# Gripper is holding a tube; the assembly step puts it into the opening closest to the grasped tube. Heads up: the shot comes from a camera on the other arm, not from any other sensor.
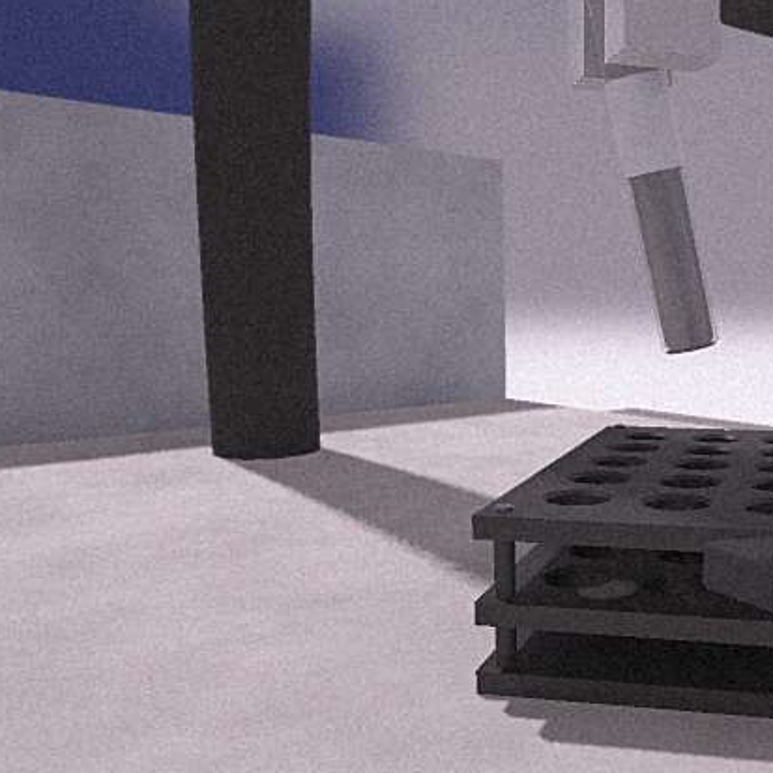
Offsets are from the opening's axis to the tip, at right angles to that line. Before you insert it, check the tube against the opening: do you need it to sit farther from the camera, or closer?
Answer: Closer
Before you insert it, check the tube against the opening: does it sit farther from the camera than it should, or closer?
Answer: Farther
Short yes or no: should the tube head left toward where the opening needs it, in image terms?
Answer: Yes
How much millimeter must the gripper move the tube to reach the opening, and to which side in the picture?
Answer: 3.0 mm to the left
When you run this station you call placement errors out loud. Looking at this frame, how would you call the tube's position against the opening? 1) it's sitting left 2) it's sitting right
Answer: 2
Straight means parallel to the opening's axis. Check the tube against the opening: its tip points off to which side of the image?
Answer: Right
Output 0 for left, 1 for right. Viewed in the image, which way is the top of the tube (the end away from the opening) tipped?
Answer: 0
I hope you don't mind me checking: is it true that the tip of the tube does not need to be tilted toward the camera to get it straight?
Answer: No
